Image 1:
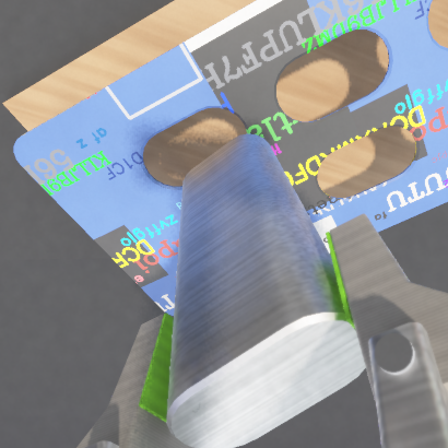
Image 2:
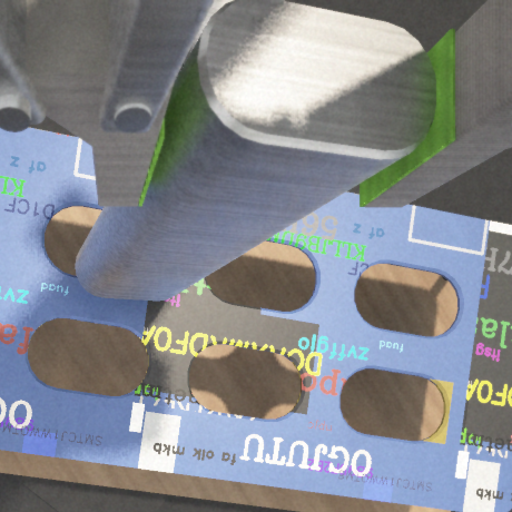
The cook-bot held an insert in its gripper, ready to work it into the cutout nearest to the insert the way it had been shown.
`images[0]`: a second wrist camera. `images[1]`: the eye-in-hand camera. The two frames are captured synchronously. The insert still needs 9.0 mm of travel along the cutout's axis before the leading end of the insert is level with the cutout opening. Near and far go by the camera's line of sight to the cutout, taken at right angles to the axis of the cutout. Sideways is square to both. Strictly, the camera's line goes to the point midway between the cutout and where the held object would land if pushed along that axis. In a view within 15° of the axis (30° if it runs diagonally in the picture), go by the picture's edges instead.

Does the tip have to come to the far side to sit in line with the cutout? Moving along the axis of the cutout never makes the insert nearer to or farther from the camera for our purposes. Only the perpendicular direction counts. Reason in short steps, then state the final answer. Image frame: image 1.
Image 1: tip at (227, 172), cutout at (195, 150)
Image 2: tip at (130, 270), cutout at (105, 244)
Let g be the gap along the axis, d the offset away from image 1's camera, and s the offset to the right in image 1
s ≈ 13.7 mm
In image 1 it looks 5.8 mm out along the axis: 0.41 g + 0.9 d - 0.11 s = 5.8
In image 2 it looks -4.2 mm out along the axis: 0.4 g - 0.86 d - 0.32 s = -4.2
Solving: g = 9.1 mm, d = 4.0 mm
=> No

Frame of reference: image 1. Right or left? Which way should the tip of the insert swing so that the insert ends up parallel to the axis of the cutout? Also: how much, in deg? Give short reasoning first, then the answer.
Tip at (227, 172)
50 mm back along its center line: (243, 251)
If it were straight, that would be at (228, 258)
The difference has a component of 14.6 px right
At about 3.75 px/mm, that's 14.6 / 3.75 = 3.9 mm
Its rear end leans asin(3.9 / 50) = 4° that way, so its tip points left
=> 4° right

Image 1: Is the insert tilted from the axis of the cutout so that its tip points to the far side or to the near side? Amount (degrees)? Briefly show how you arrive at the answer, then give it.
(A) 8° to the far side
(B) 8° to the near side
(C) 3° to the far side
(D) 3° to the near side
Tip at (227, 172)
50 mm back along its center line: (243, 251)
If it were straight, that would be at (228, 258)
The difference has a component of 8.3 px to the near side
At about 2.94 px/mm, that's 8.3 / 2.94 = 2.8 mm
Its rear end leans asin(2.8 / 50) = 3° that way, so its tip points to the far side
=> C

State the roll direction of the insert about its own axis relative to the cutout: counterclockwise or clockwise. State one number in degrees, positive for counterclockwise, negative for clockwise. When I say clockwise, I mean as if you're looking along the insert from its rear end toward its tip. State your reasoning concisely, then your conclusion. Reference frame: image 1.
Across its tip, its midline runs from (190, 199) to (266, 144)
Matched to the cutout, that would run from (187, 194) to (269, 149)
So it's rolled about 8° counterclockwise
=> +8
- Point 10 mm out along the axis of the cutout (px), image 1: (192, 161)
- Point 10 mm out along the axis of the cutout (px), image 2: (110, 232)
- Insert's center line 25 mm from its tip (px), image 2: (158, 243)
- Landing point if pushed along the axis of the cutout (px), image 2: (124, 278)
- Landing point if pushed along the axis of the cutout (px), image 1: (227, 162)
